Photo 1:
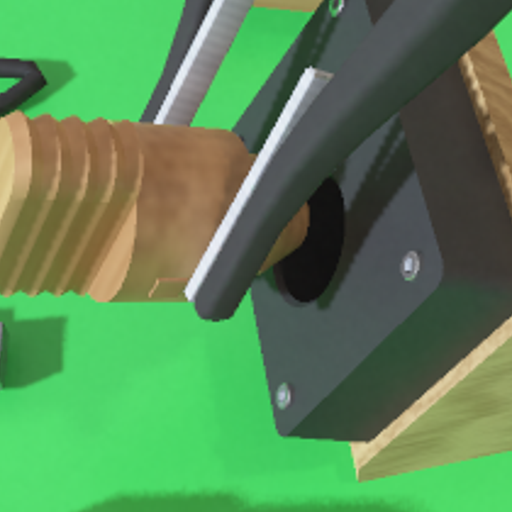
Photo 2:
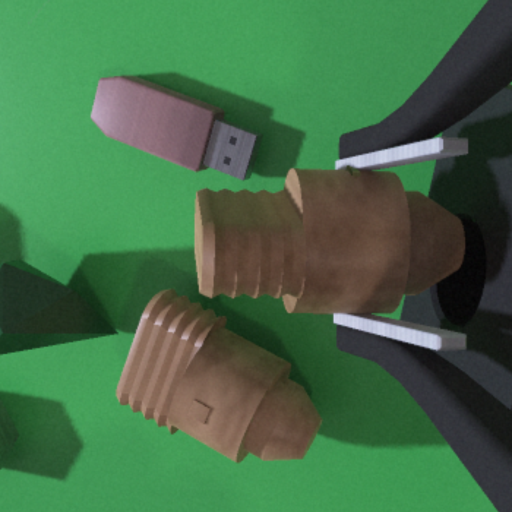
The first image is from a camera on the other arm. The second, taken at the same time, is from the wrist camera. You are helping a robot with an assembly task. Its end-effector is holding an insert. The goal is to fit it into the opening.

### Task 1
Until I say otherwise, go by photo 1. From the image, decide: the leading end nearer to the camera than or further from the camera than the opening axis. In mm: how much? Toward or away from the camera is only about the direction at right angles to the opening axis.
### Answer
4.5 mm further

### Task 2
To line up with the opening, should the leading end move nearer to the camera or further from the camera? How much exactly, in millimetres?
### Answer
4.5 mm nearer

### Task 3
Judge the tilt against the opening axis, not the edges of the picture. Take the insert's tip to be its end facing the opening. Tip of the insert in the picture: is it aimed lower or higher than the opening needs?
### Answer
higher

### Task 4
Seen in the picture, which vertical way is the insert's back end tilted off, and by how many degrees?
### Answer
Down, 7.9°
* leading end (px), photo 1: (292, 217)
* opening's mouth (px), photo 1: (307, 237)
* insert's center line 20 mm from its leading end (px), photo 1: (180, 214)
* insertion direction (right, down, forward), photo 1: [0.82, 0.15, 0.55]
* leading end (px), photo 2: (454, 243)
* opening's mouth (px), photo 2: (456, 271)
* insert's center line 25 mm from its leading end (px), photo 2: (329, 241)
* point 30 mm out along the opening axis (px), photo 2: (310, 256)
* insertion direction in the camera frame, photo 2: [0.96, 0.11, 0.25]
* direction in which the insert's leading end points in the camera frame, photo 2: [0.99, 0.02, 0.15]
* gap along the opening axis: 0.8 mm
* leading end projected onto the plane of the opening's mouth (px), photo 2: (458, 244)
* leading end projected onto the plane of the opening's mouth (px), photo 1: (296, 218)
